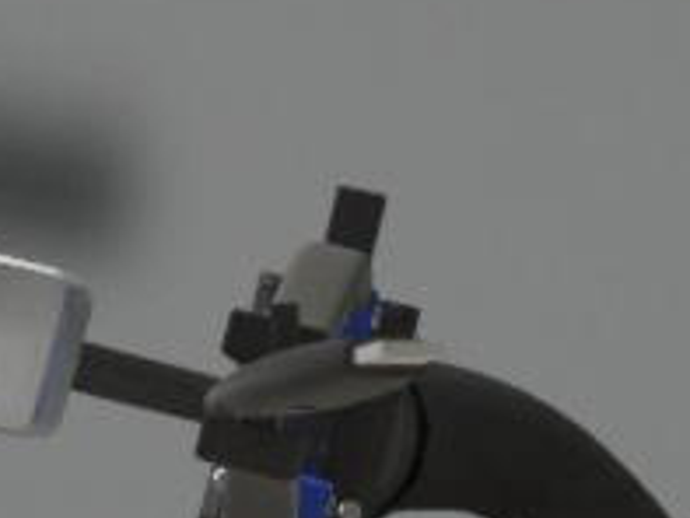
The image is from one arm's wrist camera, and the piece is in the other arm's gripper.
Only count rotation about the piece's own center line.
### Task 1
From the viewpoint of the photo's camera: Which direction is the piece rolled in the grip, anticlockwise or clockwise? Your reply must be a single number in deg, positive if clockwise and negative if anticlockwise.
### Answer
-14
